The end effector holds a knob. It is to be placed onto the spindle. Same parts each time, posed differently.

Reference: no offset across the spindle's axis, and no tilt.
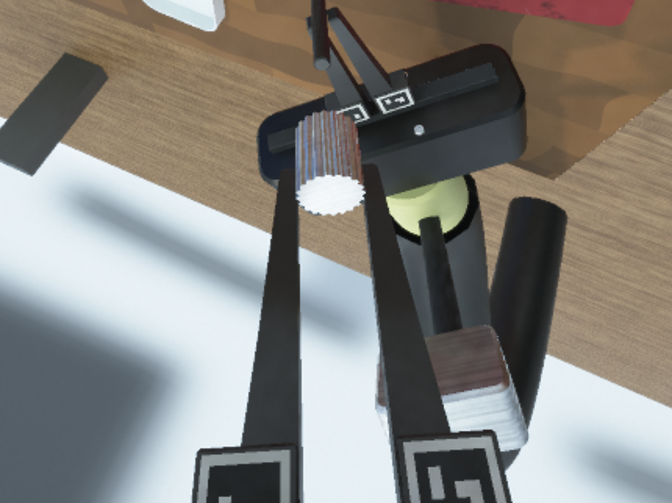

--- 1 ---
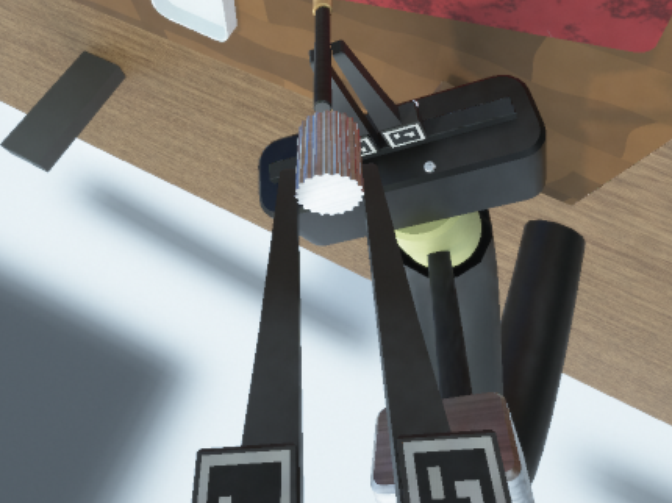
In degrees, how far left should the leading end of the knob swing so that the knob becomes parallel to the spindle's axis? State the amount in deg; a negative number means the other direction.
0
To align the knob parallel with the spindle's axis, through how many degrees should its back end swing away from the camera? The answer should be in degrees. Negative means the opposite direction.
0
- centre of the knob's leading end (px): (328, 131)
